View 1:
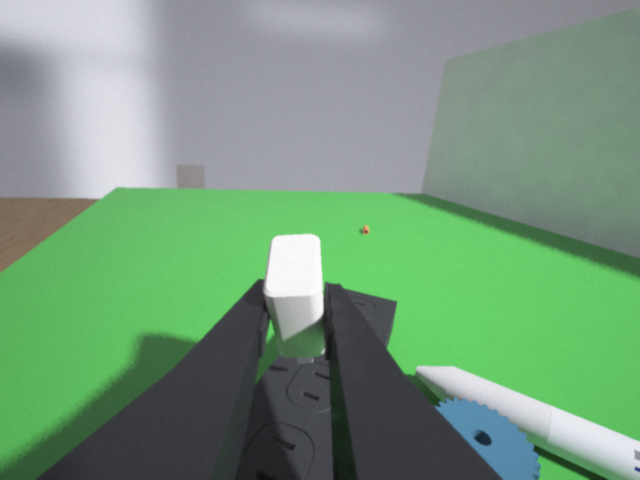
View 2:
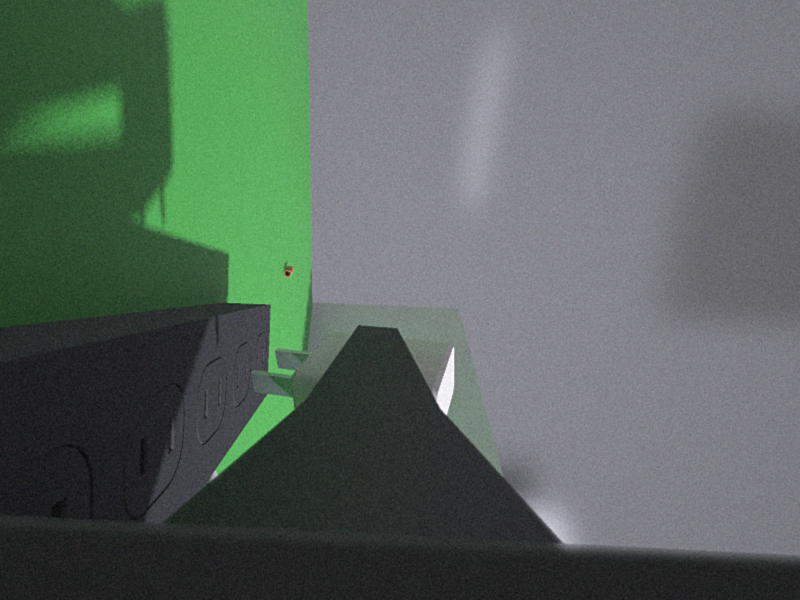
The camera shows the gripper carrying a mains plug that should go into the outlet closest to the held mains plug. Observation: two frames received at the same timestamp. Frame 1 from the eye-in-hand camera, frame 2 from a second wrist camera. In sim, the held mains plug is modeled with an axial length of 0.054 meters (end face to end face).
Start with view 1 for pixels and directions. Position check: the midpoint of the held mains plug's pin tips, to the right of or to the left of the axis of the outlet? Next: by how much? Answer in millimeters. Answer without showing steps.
6 mm left
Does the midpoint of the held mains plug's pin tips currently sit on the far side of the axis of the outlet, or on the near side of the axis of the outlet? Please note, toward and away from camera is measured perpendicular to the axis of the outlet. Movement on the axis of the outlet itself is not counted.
far side
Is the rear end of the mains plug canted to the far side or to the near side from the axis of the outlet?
near side
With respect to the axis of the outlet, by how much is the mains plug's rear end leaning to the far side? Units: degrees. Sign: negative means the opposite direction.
-23
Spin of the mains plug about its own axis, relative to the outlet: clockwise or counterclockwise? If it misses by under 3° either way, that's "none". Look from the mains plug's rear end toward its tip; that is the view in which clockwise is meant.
counterclockwise
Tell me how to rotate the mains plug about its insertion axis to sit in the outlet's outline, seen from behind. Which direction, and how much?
Clockwise, 23 degrees
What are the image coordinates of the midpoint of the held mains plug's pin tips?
[305, 348]
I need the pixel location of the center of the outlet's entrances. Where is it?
[316, 384]
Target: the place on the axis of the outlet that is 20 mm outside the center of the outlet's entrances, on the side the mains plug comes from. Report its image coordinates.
[320, 345]
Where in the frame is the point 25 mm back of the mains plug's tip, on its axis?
[300, 313]
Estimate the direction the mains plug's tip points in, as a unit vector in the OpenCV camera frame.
[0.05, 0.76, 0.65]
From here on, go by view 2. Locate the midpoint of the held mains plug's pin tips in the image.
[265, 369]
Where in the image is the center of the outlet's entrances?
[213, 398]
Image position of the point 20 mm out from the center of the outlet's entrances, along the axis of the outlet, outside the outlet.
[286, 398]
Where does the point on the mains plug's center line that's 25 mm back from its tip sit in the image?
[343, 379]
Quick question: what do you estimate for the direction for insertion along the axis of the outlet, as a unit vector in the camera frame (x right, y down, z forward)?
[-0.99, -0.04, -0.14]
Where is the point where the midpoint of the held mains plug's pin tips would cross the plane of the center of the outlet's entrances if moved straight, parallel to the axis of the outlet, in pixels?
[218, 368]
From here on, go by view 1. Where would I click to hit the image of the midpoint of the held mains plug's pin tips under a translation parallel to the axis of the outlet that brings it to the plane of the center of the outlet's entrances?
[303, 372]
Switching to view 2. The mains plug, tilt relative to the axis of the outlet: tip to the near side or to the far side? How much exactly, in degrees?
23° to the far side
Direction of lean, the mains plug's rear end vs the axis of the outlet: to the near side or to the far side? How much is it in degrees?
23° to the near side
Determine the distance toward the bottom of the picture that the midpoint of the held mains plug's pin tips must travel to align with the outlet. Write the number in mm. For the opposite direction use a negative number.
8
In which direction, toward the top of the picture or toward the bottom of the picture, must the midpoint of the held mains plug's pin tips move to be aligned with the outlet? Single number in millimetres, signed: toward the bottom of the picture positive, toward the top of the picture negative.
8
